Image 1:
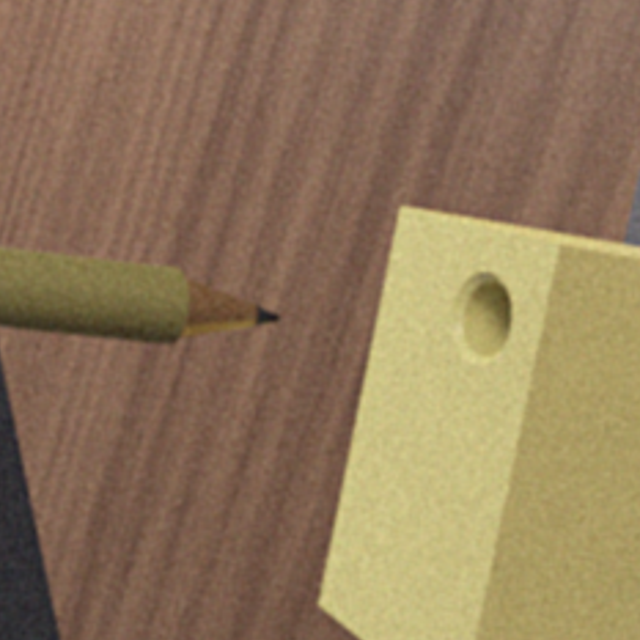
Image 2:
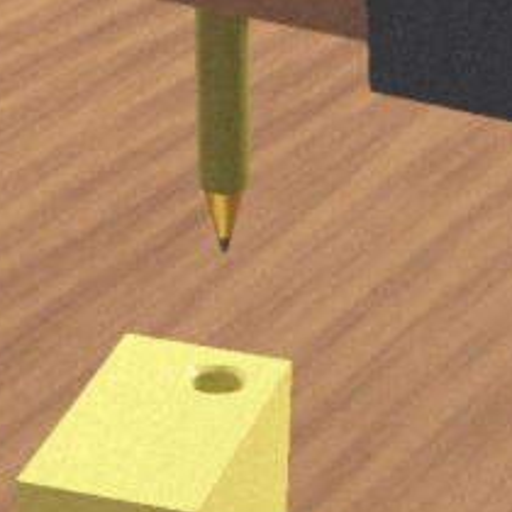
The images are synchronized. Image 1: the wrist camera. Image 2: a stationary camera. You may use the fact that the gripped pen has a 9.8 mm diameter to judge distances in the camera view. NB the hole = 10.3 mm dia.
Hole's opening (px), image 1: [480, 317]
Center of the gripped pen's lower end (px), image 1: [278, 318]
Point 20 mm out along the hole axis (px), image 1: [344, 296]
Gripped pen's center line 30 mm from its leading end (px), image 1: [54, 293]
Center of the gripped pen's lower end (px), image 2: [224, 251]
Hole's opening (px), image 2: [217, 378]
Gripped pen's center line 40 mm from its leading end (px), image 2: [222, 55]
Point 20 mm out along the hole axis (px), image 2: [218, 287]
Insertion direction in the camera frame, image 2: [-0.05, 0.84, 0.55]
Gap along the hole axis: 2.99 cm
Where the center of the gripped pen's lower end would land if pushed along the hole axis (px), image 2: [221, 389]
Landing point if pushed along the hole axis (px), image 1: [485, 350]

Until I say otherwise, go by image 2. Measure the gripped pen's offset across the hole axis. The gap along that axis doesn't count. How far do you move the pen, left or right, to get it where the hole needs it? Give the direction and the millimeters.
1.0 mm left

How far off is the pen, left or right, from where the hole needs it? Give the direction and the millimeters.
1.0 mm right

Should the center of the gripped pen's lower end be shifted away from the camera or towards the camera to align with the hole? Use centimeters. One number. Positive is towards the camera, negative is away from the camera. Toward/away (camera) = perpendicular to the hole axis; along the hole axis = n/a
-0.44

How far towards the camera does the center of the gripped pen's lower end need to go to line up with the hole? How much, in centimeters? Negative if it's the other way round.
-0.44

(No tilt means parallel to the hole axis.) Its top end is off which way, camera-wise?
Toward the camera.

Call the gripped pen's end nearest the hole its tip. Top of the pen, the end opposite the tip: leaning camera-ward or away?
Camera-ward

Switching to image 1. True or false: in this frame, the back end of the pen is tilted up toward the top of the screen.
False

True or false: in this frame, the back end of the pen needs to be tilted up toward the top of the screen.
True
